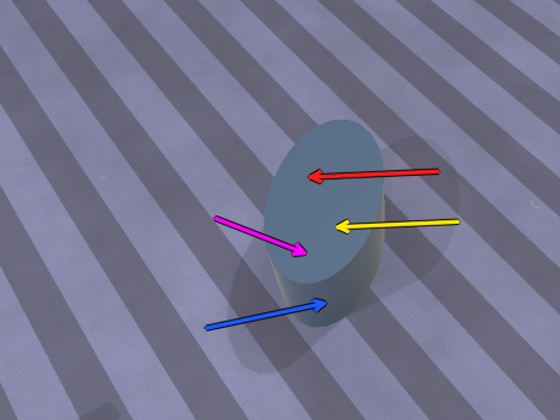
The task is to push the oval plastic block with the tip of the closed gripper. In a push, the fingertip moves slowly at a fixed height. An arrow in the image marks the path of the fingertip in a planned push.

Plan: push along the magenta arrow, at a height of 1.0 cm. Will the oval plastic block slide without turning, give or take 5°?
No.
